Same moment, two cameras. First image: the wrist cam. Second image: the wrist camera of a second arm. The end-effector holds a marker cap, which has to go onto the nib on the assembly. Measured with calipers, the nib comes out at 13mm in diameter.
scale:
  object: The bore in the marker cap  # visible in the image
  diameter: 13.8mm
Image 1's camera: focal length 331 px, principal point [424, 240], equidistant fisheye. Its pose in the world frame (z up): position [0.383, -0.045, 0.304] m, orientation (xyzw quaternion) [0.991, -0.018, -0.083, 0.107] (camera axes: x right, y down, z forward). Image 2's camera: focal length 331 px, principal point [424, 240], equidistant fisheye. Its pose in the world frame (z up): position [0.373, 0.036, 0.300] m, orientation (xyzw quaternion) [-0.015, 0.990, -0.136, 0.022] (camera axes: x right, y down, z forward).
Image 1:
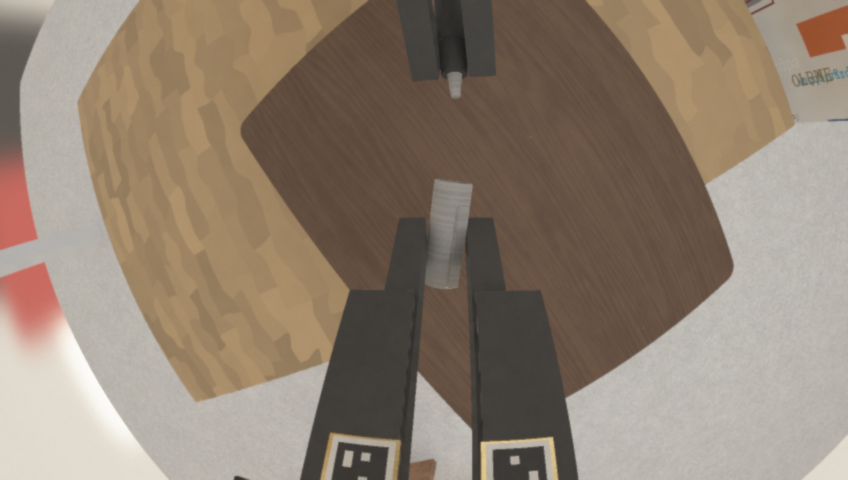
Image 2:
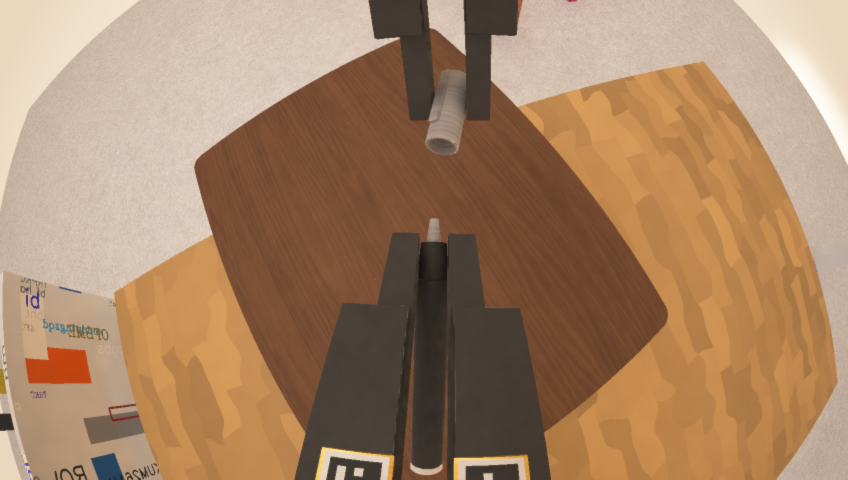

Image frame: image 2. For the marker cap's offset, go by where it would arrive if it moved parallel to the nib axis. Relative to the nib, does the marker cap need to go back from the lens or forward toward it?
Forward toward the lens, 3.5 mm.
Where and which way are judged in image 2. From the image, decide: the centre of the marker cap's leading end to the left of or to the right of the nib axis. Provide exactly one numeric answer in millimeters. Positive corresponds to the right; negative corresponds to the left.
2.7
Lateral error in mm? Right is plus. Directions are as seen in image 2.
2.7 mm
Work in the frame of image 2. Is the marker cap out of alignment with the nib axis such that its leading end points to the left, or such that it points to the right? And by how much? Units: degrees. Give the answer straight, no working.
10 degrees left
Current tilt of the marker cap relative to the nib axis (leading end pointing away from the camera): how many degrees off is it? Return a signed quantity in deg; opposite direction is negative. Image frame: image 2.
-8
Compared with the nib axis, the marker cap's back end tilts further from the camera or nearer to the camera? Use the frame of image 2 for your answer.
Further
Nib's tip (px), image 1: [455, 97]
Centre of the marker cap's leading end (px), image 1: [453, 181]
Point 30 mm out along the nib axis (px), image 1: [459, 163]
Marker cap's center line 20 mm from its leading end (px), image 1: [447, 226]
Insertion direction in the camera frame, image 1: [-0.03, -1.00, -0.07]
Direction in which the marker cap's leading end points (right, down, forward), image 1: [0.12, -0.96, -0.24]
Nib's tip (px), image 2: [434, 219]
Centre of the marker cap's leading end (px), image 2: [441, 146]
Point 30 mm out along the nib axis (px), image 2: [435, 157]
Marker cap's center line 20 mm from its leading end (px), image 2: [448, 115]
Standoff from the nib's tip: 37.0 mm
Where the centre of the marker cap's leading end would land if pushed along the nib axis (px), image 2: [440, 220]
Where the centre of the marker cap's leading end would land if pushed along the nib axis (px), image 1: [450, 100]
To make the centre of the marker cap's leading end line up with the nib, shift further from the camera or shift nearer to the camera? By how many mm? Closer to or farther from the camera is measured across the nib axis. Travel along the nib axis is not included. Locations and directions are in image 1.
3.7 mm nearer
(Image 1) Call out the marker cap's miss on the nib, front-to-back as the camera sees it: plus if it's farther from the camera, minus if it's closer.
+3.7 mm
